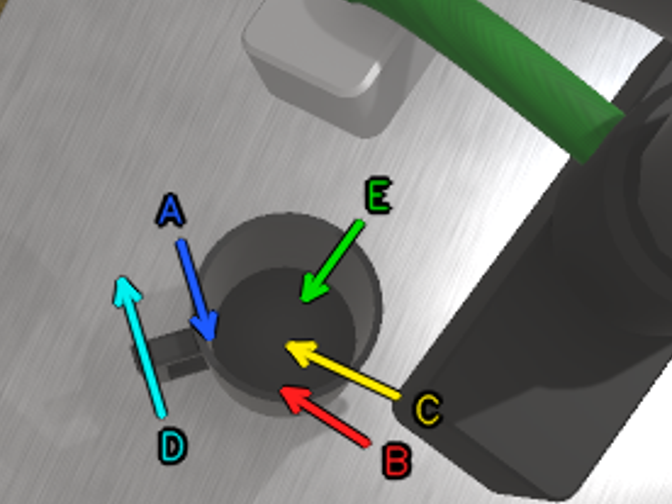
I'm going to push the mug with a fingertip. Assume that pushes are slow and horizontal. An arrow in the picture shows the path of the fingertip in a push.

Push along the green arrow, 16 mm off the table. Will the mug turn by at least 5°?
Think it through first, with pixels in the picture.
The push goes from (359, 223) to (305, 298).
In the picture, it goes mostly down.
The center of mass is at (272, 330). Projected to the push's height, it's at (271, 338).
The push's line passes through the center of mass.
Pushing down, through the center of mass, slides it with almost no turn.
Answer: No.
